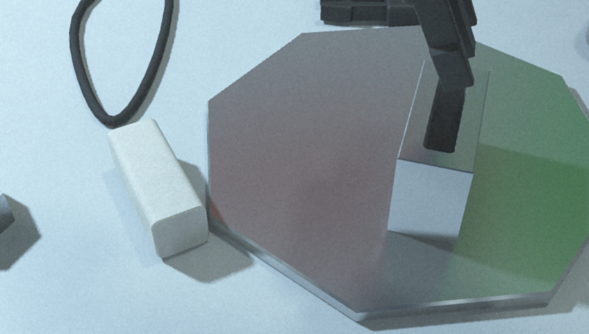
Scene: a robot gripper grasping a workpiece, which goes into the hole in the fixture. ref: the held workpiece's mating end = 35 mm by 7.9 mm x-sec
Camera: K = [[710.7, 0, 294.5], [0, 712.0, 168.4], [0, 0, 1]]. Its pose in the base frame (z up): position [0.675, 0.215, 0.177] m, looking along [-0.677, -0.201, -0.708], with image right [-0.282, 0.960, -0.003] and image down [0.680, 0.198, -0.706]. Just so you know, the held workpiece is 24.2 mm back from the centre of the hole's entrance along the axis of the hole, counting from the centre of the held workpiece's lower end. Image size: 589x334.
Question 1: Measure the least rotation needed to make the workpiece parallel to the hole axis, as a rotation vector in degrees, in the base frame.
[-24, -2, 0]
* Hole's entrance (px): (446, 111)
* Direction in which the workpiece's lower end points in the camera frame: [0.40, 0.70, 0.59]
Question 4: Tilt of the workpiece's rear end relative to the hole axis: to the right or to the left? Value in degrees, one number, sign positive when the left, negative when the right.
24
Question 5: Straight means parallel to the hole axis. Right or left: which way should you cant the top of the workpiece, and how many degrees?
Right, 24 degrees
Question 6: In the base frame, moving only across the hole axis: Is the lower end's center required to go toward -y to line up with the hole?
Yes
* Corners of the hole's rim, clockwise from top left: (439, 73), (469, 78), (454, 154), (421, 148)
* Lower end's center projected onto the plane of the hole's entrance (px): (448, 120)
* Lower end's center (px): (461, 53)
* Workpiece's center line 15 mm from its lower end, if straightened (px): (470, 6)
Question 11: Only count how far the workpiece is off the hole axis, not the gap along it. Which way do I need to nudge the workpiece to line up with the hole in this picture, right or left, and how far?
Left, 1 mm
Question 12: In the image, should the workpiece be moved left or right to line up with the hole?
Left
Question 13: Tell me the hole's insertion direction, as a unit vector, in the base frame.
[0.00, 0.00, -1.00]
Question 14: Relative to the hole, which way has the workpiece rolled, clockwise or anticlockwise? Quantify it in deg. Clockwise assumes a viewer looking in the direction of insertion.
Anticlockwise, 4°
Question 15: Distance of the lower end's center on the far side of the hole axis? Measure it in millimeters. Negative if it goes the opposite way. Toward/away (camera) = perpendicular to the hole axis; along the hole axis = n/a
-4
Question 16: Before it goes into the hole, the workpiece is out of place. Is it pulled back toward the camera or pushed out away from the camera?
Pulled back
